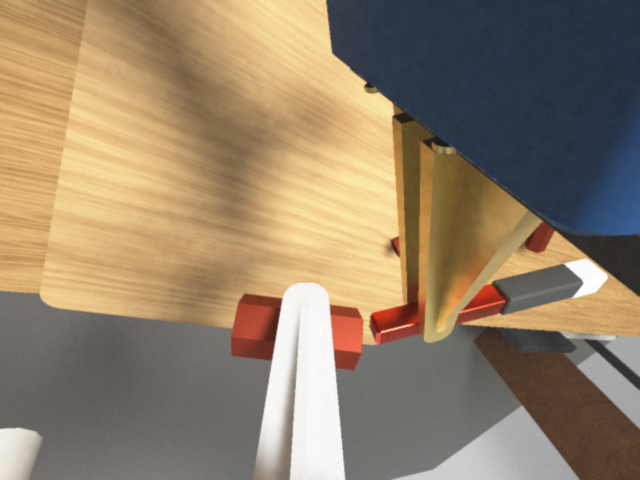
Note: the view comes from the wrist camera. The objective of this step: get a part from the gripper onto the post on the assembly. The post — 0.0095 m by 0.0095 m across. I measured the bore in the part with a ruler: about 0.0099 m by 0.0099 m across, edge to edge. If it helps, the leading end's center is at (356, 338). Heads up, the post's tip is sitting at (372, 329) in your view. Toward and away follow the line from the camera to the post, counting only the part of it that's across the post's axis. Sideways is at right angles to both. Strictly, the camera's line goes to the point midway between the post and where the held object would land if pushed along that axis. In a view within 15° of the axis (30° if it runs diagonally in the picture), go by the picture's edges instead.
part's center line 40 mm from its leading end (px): (253, 325)
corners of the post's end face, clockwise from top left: (369, 315), (376, 332), (375, 343), (368, 326)
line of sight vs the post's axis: 77°
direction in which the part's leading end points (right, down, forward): [0.99, 0.14, 0.06]
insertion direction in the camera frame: [0.97, -0.20, 0.12]
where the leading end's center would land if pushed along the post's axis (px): (374, 333)

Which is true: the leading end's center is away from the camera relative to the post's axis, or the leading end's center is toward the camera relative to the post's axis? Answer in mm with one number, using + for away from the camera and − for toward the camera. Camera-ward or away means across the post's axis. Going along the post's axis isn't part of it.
-1

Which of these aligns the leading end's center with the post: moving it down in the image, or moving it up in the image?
up

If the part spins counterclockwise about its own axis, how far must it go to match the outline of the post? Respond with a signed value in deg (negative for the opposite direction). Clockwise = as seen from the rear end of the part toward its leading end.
-5

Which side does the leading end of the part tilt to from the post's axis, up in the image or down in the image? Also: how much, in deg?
down, 20°

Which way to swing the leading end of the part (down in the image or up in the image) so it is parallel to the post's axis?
up
